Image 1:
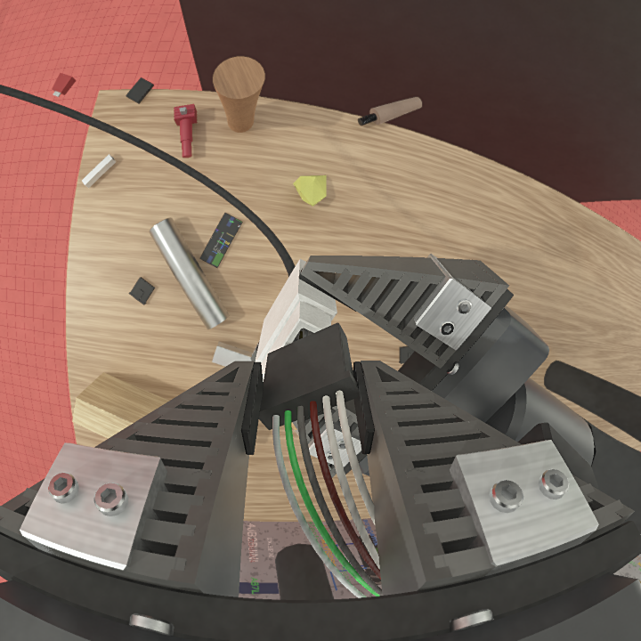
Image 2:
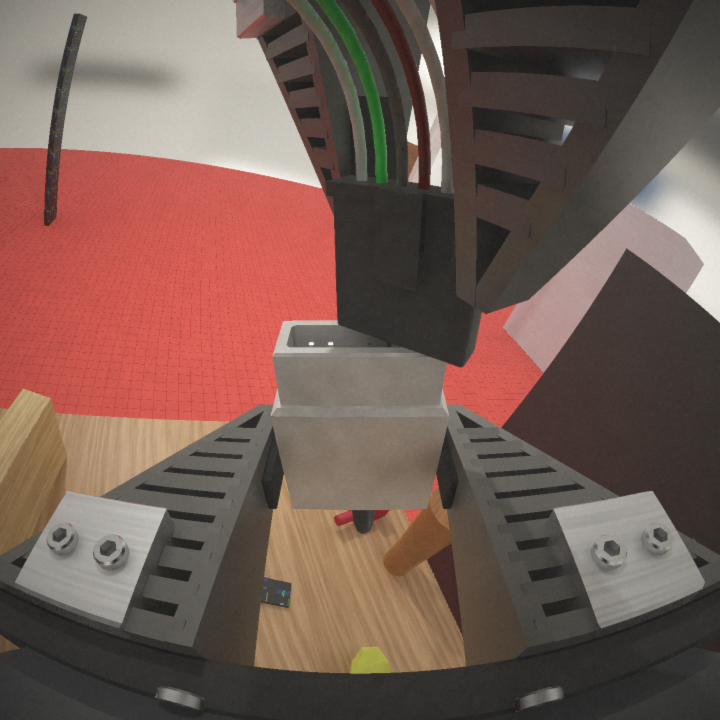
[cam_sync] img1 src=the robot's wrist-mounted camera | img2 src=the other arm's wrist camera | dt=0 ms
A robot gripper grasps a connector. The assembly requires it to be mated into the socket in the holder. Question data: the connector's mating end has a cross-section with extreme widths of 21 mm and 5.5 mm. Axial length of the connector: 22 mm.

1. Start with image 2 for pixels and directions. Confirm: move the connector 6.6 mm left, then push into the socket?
Not yet. Twist the connector 32.6° counterclockwise, as seen from its tail end. Then make that move, and guide it straight in.

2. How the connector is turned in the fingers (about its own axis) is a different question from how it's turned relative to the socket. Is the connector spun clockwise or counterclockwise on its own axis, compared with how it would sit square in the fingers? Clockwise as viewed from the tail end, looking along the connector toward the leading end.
Counterclockwise
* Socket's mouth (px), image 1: [292, 361]
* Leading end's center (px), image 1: [306, 345]
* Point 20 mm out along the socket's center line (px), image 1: [289, 414]
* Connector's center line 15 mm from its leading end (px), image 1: [306, 382]
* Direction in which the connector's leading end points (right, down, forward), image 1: [-0.03, -0.50, 0.87]
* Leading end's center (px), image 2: [403, 337]
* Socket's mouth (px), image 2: [360, 335]
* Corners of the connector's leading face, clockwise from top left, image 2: [336, 325], [355, 310], [475, 350], [462, 370]
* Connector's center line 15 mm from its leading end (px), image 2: [410, 242]
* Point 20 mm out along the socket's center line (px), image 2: [360, 204]
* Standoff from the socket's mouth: 0.2 mm
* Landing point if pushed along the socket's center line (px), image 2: [403, 338]
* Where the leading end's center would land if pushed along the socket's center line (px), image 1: [306, 345]
